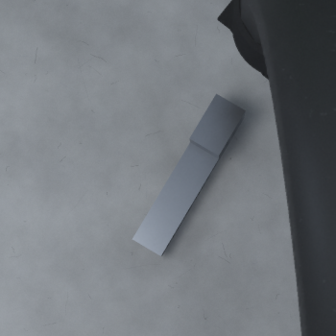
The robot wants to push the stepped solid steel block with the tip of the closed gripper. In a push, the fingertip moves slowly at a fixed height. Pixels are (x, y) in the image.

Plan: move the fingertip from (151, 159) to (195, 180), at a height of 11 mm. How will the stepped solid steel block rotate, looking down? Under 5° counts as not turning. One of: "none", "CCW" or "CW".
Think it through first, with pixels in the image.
In the image, it goes mostly right.
The center of mass is at (197, 162).
The push's line passes below the center of mass.
Pushing right, below the center of mass, turns it counterclockwise.
Answer: CCW
